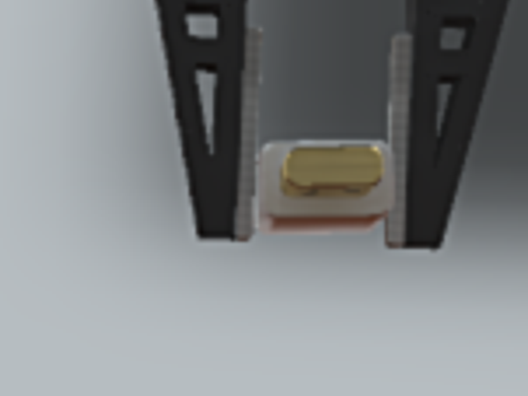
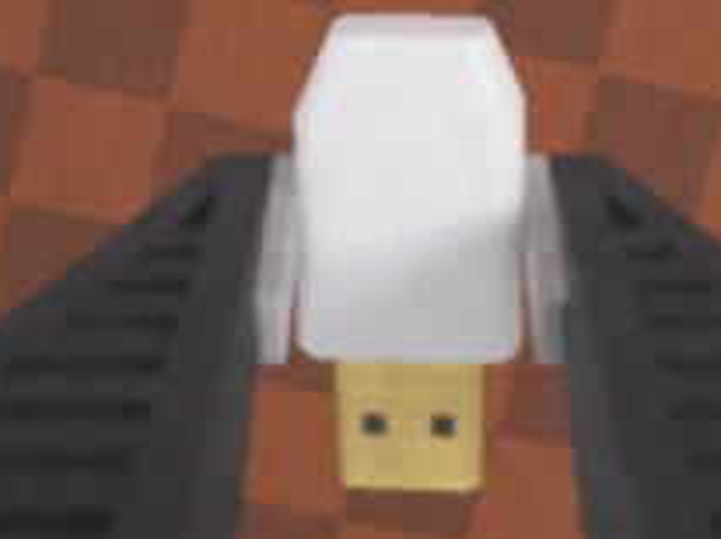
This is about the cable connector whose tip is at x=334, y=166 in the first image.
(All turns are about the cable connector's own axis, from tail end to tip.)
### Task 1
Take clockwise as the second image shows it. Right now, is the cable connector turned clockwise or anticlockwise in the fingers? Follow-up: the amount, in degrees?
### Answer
Clockwise, 4 deg
